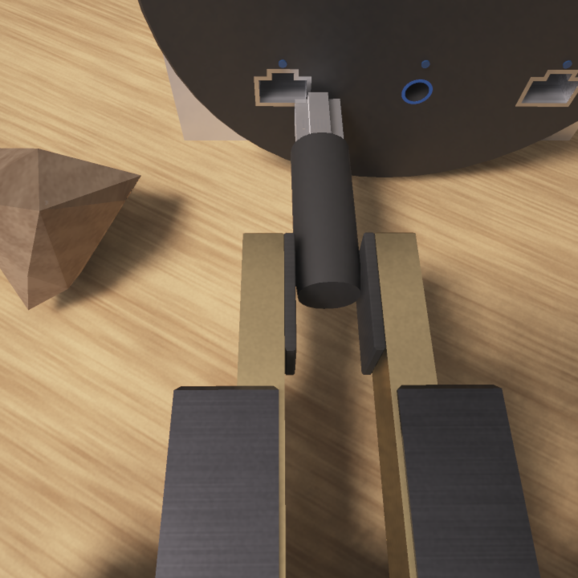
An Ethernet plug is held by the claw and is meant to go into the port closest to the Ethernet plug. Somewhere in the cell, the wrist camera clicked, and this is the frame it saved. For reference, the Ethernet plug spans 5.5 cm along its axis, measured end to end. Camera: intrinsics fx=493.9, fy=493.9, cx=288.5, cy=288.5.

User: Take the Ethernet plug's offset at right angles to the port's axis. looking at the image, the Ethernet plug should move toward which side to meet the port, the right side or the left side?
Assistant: the left side
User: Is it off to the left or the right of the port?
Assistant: right
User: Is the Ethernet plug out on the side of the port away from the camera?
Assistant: Yes
